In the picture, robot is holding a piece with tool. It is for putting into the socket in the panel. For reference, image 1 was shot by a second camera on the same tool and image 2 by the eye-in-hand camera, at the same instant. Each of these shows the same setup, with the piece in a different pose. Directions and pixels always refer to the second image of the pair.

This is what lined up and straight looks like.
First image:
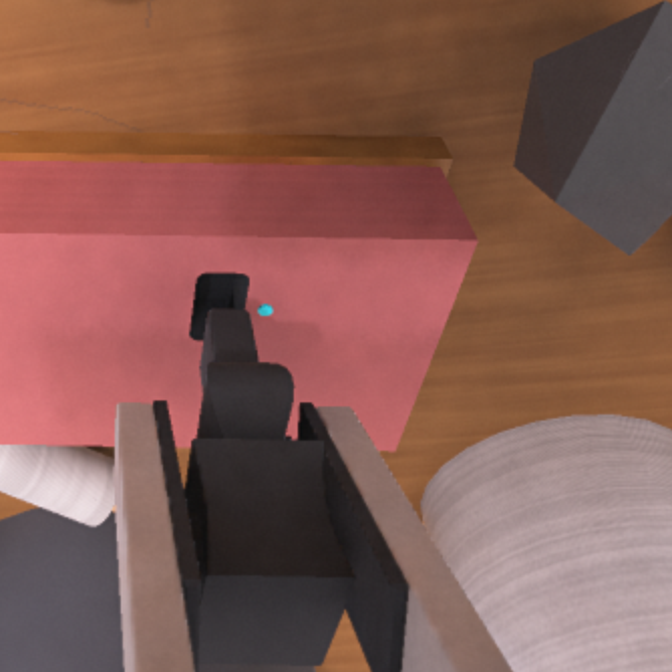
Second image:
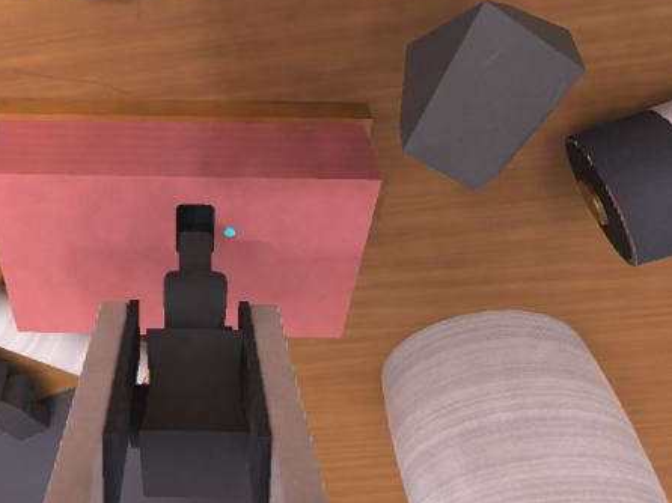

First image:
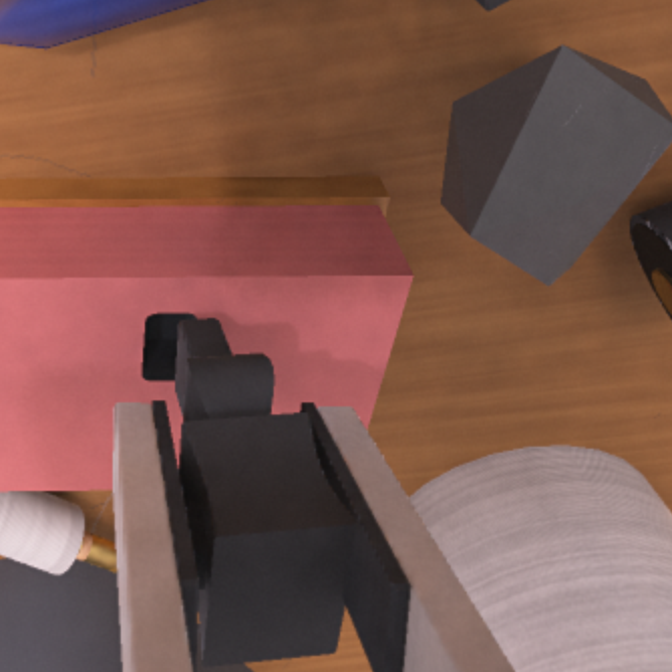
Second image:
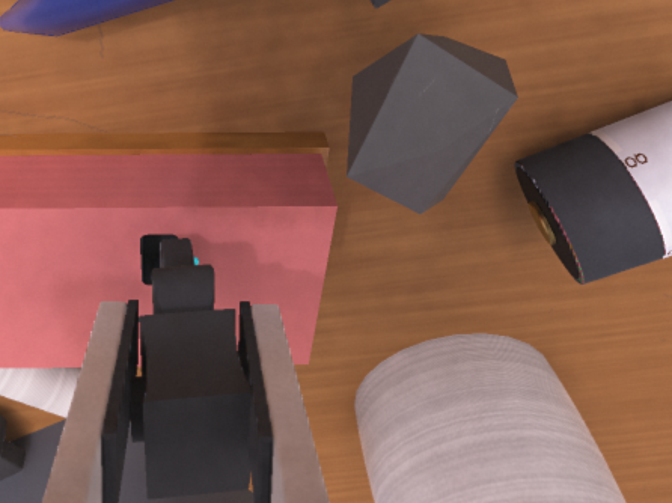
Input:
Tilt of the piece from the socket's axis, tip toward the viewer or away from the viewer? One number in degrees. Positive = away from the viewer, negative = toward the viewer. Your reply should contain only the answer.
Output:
8
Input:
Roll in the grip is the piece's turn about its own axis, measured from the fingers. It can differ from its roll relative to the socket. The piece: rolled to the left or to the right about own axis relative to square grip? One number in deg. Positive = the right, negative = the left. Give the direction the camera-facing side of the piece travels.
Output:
-1
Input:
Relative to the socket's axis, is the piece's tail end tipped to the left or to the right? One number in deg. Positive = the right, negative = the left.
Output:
5
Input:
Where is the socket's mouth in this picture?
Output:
(159, 260)

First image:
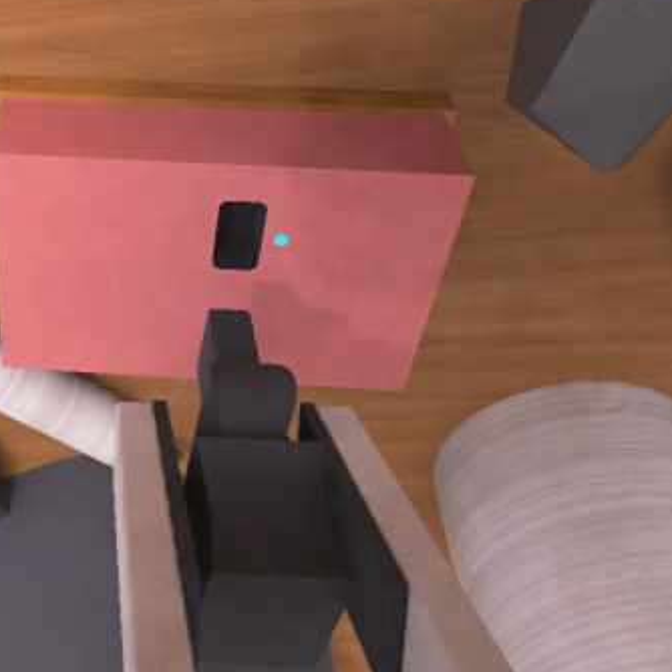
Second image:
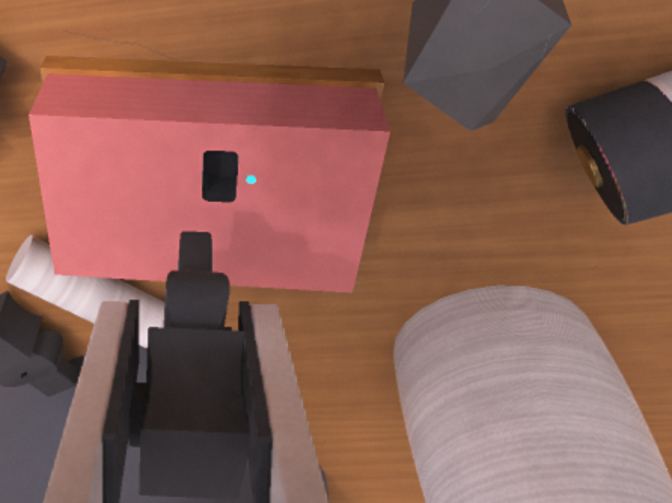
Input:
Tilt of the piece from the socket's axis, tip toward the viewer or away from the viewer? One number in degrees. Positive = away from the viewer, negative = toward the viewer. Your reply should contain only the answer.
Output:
-2
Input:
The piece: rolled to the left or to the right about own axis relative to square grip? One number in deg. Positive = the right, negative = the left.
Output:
3
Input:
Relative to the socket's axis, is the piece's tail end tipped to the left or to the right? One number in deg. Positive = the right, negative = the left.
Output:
3
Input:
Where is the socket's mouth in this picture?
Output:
(219, 177)

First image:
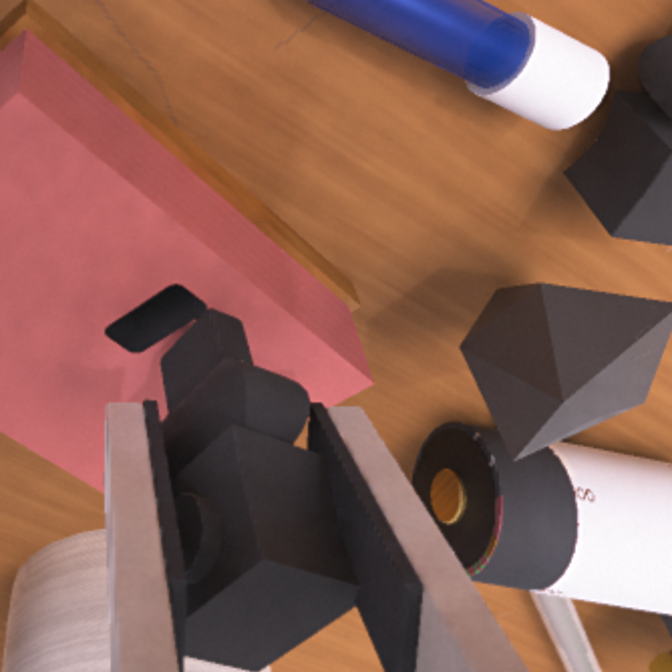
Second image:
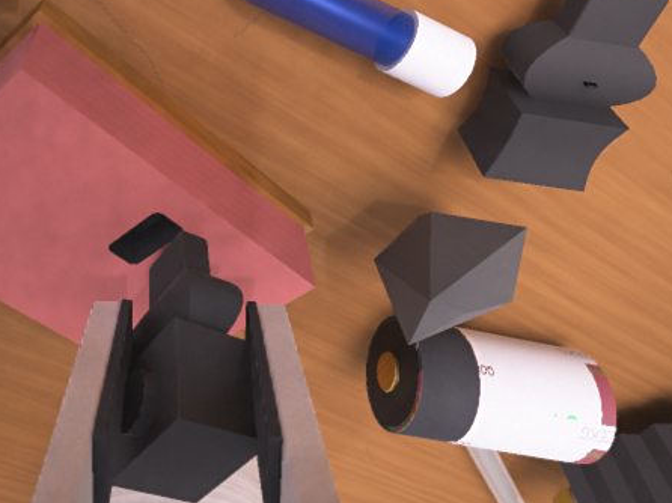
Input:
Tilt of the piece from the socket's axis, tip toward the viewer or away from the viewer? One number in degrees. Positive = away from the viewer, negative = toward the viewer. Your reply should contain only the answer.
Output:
0
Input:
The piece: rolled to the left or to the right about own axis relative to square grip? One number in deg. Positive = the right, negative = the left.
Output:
30
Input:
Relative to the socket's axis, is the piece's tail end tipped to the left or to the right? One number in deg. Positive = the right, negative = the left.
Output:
3
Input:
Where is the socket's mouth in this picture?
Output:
(145, 239)

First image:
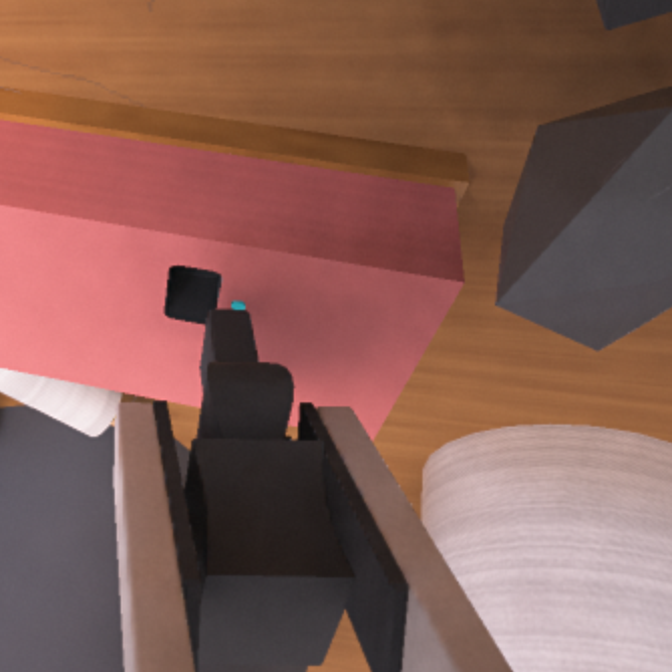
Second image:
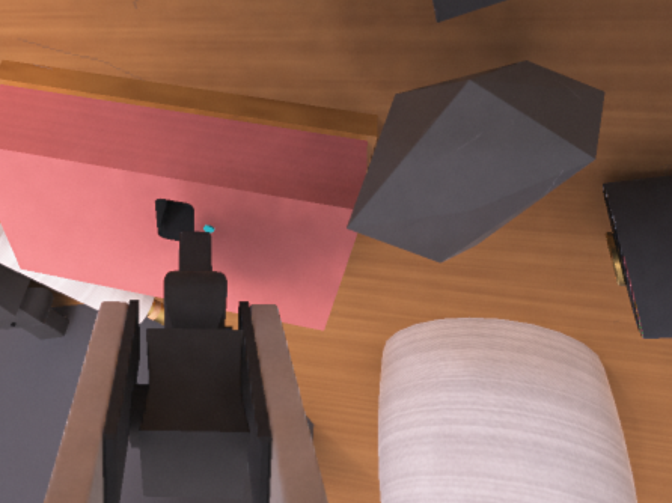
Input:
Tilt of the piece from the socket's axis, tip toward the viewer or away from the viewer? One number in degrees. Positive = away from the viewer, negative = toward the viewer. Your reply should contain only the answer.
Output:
12
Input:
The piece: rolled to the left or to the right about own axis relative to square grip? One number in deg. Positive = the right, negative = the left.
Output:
0
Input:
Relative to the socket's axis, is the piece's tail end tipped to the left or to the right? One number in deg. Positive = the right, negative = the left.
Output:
10
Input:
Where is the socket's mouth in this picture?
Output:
(175, 221)
